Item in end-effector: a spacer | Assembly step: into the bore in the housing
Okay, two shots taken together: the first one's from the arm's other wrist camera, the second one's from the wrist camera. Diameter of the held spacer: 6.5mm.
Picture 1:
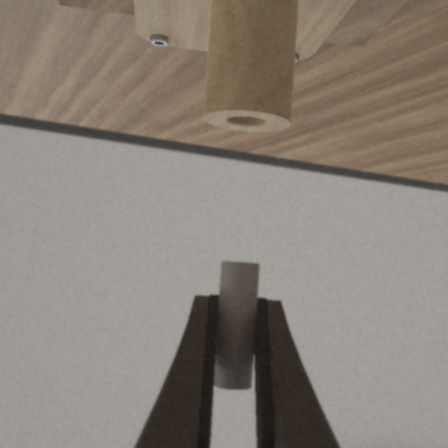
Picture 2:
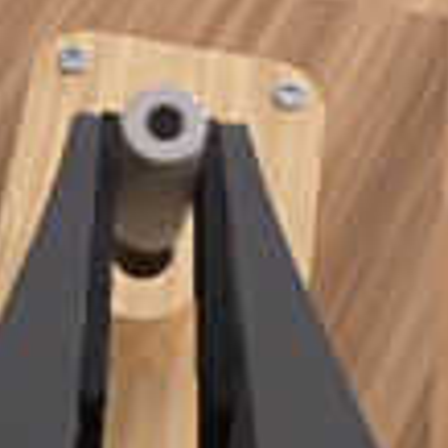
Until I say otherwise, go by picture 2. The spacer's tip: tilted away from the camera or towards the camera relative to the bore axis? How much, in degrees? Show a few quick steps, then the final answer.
Tip at x=150, y=216
20 mm back along its center line: x=164, y=127
If it were straight, that would be at x=163, y=122
The difference has a component of 5.3 px towards the camera
At about 11.87 px/mm, that's 5.3 / 11.87 = 0.4 mm
Its back end leans asin(0.4 / 20) = 1° that way, so its tip points away from the camera
So: 1 deg away
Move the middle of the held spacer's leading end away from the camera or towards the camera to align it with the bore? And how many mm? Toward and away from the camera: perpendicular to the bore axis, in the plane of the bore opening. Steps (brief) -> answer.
Picture 2: tip at x=150, y=216, bore at x=142, y=248
Picture 1: tip at x=240, y=262, bore at x=247, y=121
Let g be the gap along the axis, d the offset away from picture 2's camera, and s the offset to the right in picture 2
s ≈ 0.3 mm
In picture 2 it looks 2.9 mm out along the axis: 0.34 g + 0.94 d = 2.9
In picture 1 it looks 23.2 mm out along the axis: 0.97 g + 0.23 d - 0.03 s = 23.2
Solving: g = 25.4 mm, d = -6.1 mm
So: 6.1 mm away
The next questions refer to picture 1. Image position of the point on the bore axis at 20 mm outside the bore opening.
x=239, y=233
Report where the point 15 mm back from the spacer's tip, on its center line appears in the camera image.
x=234, y=351
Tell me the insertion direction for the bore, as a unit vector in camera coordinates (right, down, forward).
[0.06, -1.00, 0.02]
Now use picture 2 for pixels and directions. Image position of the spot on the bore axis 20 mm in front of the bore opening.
x=152, y=177
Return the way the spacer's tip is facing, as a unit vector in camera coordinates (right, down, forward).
[-0.11, 0.45, 0.89]
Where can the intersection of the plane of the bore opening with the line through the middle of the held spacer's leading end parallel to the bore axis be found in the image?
x=137, y=302
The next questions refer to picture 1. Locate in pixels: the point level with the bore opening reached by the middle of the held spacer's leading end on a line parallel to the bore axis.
x=250, y=113
